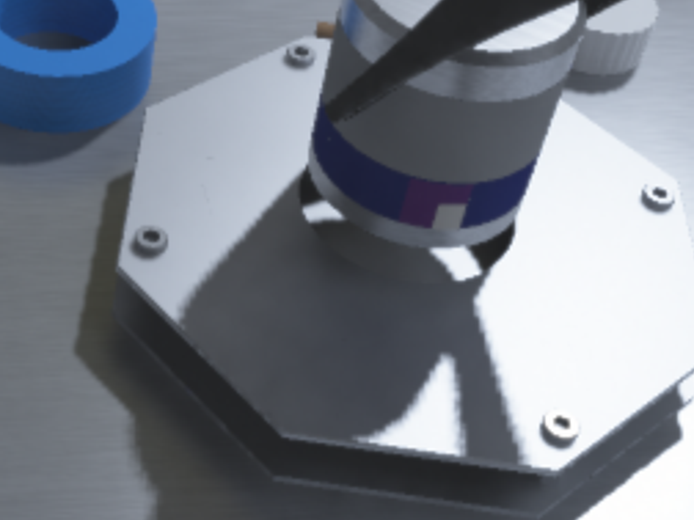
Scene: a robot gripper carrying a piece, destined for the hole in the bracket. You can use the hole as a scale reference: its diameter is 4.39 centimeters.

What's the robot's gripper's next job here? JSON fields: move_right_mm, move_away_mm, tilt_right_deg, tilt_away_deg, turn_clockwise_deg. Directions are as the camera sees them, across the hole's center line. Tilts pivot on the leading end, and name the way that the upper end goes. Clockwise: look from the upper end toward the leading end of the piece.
{"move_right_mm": 0.2, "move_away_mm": -0.3, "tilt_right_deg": 0, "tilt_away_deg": 0, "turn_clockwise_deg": 0}

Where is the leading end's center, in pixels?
(413, 178)

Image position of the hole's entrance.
(407, 202)

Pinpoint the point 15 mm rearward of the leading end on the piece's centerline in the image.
(429, 120)

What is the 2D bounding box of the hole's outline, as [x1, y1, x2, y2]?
[299, 130, 516, 282]

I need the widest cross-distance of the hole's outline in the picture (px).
221

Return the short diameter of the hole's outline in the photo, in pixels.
144

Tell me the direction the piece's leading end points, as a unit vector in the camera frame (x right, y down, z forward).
[-0.09, 0.75, 0.66]

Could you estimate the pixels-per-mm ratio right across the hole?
5.1

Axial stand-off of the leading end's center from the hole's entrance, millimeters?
6.5 mm

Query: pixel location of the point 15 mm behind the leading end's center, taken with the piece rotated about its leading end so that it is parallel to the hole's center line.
(429, 120)

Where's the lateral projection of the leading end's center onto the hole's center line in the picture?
(414, 179)

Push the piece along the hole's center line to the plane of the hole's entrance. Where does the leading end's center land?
(406, 201)
